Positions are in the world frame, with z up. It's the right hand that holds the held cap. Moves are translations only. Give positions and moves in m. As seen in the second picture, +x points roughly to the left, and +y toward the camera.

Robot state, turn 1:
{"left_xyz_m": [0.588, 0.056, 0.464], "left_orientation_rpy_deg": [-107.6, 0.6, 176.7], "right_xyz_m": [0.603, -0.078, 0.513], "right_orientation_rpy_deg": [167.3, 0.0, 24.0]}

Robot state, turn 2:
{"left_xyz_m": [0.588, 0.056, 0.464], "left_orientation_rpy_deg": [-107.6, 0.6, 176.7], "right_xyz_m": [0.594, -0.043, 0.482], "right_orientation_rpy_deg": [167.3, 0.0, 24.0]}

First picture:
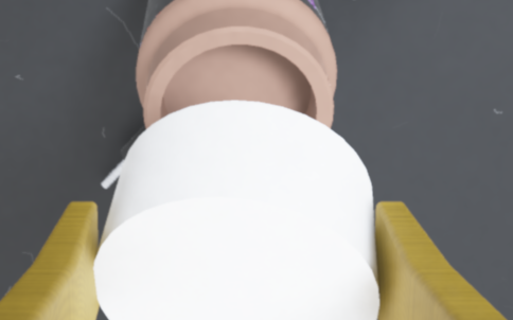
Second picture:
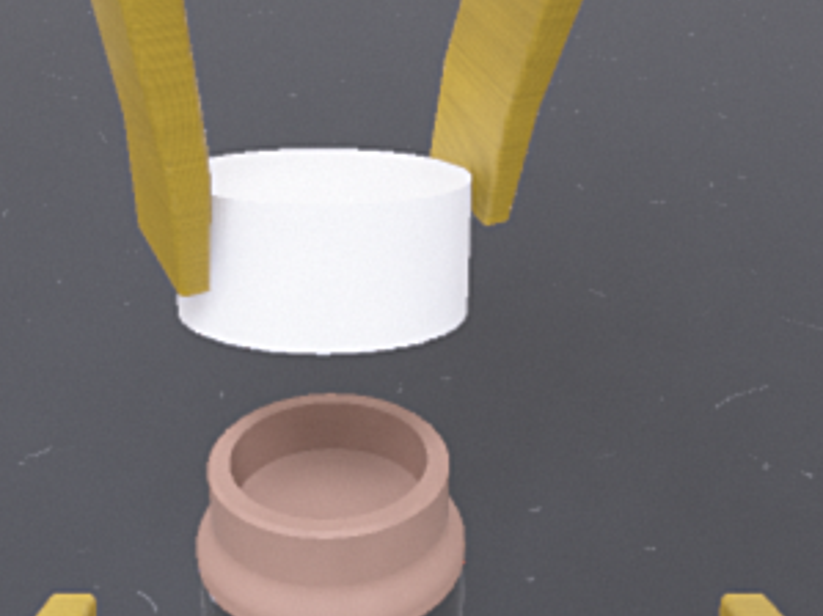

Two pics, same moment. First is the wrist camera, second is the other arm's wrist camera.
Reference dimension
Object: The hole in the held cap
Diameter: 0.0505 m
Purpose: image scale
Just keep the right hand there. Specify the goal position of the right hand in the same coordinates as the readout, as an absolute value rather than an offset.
[0.594, -0.043, 0.482]
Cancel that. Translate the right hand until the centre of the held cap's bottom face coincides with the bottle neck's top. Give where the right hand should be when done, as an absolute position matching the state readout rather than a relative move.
[0.594, -0.043, 0.447]
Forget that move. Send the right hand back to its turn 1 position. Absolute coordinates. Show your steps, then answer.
Now at [0.594, -0.043, 0.482]
Move by [0.009, -0.035, 0.031]
x: 0.594 + 0.009 = 0.603
y: -0.043 - 0.035 = -0.078
z: 0.482 + 0.031 = 0.513
=> [0.603, -0.078, 0.513]
